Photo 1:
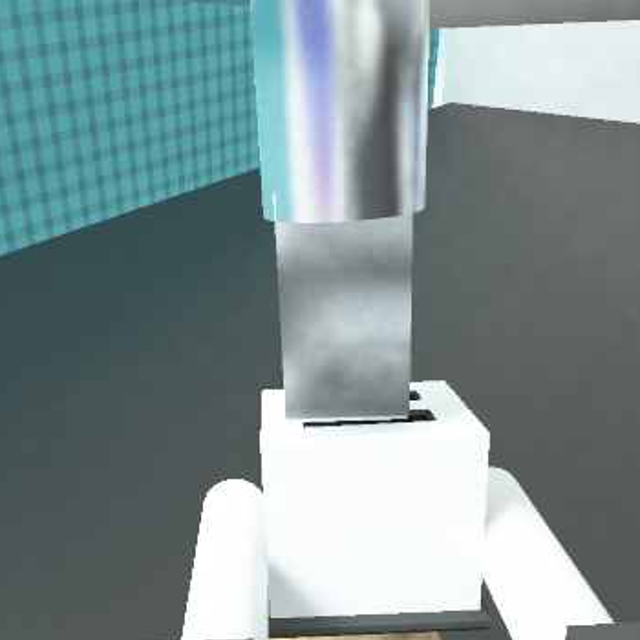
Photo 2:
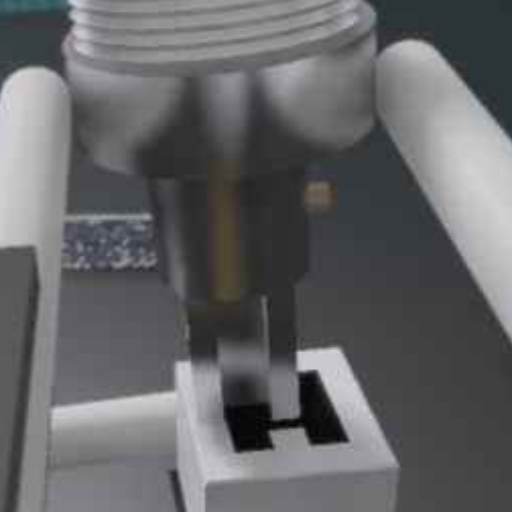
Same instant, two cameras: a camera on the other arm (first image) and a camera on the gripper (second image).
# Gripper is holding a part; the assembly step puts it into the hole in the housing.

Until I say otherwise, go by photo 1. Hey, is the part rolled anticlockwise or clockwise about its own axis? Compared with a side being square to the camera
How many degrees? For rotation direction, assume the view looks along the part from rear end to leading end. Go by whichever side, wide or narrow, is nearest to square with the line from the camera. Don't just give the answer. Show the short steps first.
Across its leading end, its midline runs from [292, 404] to [402, 400]
Square to the camera, that would run from [292, 404] to [402, 400]
So it's rolled about 0°
So: 0 degrees

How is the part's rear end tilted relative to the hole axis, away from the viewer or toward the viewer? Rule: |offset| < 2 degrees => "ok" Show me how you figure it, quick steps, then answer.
If it were straight, the part would be seen about 76° from end-on
It's seen about 72° from end-on
Its rear end leans 76 - 72 = 4° toward the viewer, so its leading end points away from the viewer
So: Toward

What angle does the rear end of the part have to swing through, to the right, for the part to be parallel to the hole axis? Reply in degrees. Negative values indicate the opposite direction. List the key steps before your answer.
Leading end at [347, 402]
30 mm back along its center line: [342, 150]
If it were straight, that would be at [343, 150]
The difference has a component of 1.3 px to the left
At about 8.67 px/mm, that's 1.3 / 8.67 = 0.1 mm
Its rear end leans asin(0.1 / 30) = 0° that way
So: 0

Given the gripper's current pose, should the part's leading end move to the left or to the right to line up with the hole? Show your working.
Leading end at [347, 402], hole at [363, 407]
Gap along the axis ≈ 2.1 mm
Pushed straight in, it lands at [347, 418]
Its miss has a component of 15.6 px to the left
Scale that way ≈ 7.47 px/mm
Offset = 15.6 / 7.47 = 2.1 mm
So: Right

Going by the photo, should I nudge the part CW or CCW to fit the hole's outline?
Nudge it 5° CCW.

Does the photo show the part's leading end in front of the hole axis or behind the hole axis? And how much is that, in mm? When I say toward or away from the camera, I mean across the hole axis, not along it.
5.4 mm in front
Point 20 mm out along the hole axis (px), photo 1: [362, 254]
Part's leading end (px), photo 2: [242, 390]
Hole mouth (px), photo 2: [278, 409]
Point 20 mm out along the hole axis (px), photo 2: [282, 302]
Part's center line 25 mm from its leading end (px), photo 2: [232, 255]
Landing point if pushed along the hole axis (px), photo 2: [242, 401]
